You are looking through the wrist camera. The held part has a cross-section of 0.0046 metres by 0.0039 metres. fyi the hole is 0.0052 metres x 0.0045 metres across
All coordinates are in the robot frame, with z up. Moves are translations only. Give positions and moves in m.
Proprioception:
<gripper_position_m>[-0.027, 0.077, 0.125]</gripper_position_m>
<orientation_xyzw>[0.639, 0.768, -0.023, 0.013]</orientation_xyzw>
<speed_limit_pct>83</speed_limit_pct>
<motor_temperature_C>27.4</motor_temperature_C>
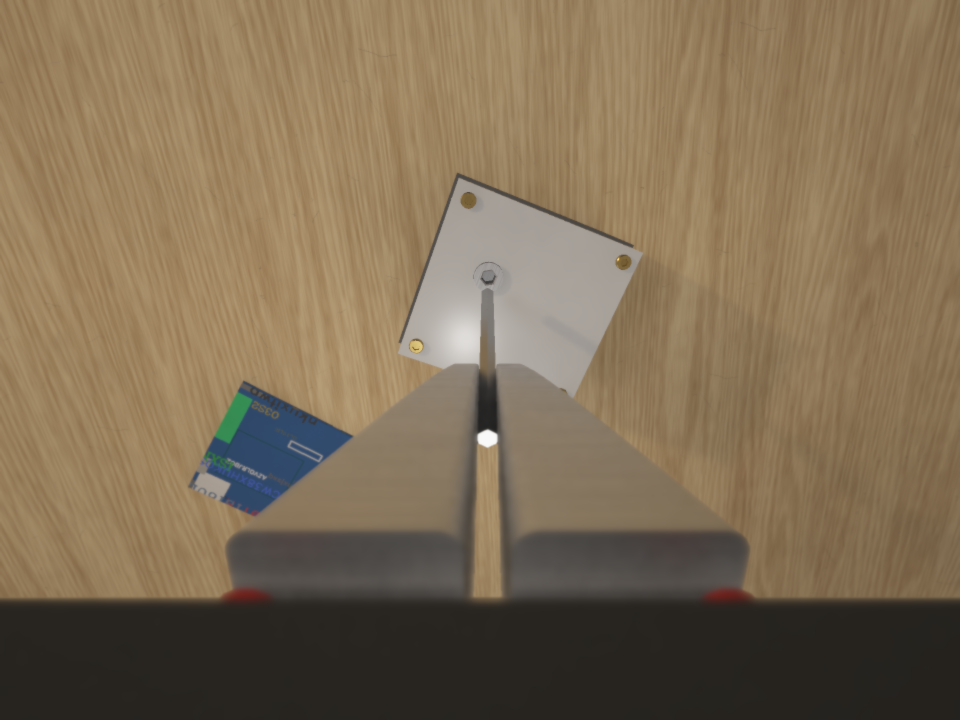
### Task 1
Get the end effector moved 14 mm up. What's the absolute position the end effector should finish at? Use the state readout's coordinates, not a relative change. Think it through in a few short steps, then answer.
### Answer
Now at [-0.027, 0.077, 0.125]
Move by [0.000, 0.000, 0.014]
x: -0.027 + 0.000 = -0.027
y: 0.077 + 0.000 = 0.077
z: 0.125 + 0.014 = 0.139
Final answer: [-0.027, 0.077, 0.139]
